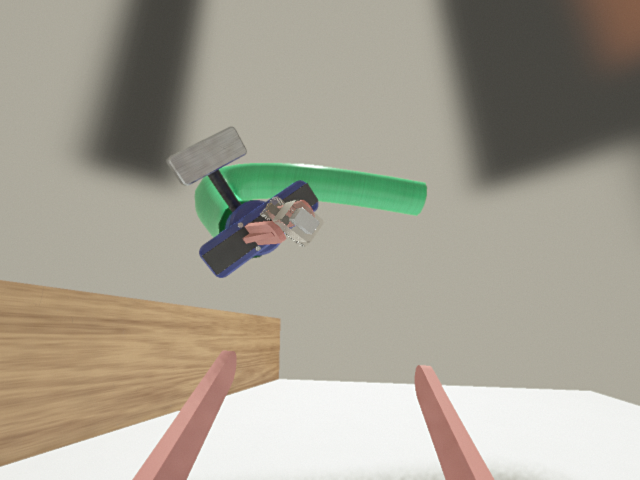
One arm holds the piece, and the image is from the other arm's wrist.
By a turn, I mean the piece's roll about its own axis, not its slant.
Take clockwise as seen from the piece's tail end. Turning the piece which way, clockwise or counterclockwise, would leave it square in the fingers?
counterclockwise
